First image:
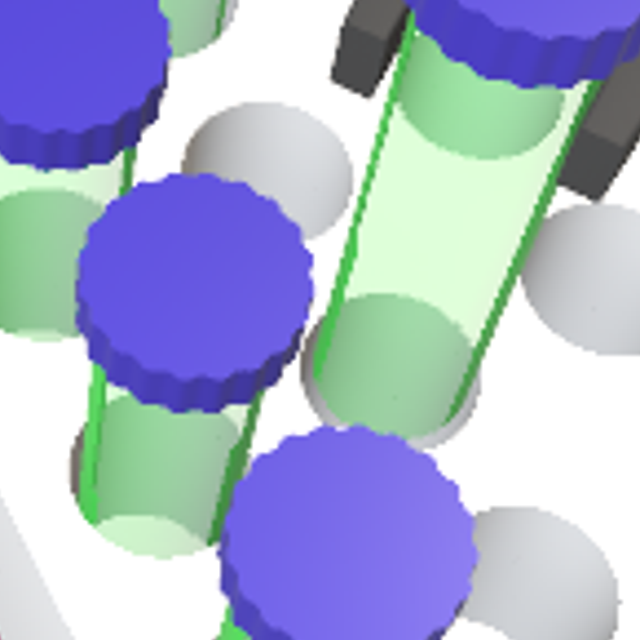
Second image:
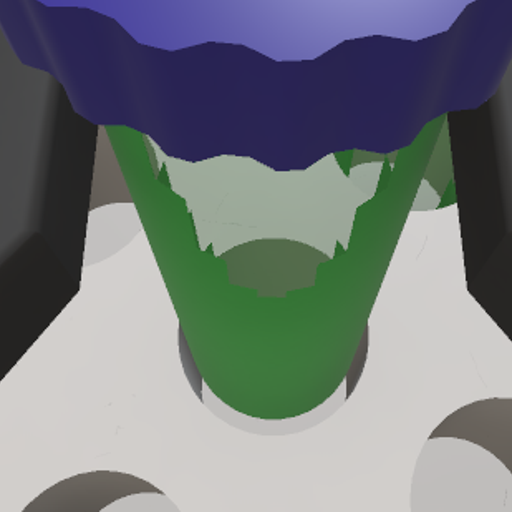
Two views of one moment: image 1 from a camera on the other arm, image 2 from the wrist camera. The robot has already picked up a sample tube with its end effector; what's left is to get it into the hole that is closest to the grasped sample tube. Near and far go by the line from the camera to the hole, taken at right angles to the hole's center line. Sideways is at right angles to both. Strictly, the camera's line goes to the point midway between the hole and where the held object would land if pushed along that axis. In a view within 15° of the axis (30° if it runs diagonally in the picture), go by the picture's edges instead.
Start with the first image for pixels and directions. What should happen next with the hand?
It's lined up and straight, so slide it straight in.
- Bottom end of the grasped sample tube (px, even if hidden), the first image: (390, 371)
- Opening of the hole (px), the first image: (390, 372)
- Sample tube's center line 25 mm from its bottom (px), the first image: (420, 288)
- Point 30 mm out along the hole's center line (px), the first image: (427, 269)
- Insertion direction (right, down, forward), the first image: [-0.01, 0.46, 0.89]
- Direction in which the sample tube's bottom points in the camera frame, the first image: [0.00, 0.45, 0.89]
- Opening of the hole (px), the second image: (273, 331)
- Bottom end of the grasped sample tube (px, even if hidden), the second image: (273, 331)
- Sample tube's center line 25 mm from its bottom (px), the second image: (273, 281)
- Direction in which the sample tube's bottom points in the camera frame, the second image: [0.00, 0.52, 0.86]
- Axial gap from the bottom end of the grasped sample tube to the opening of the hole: 0.2 mm
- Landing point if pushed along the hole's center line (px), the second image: (273, 331)
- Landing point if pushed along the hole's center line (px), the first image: (390, 372)
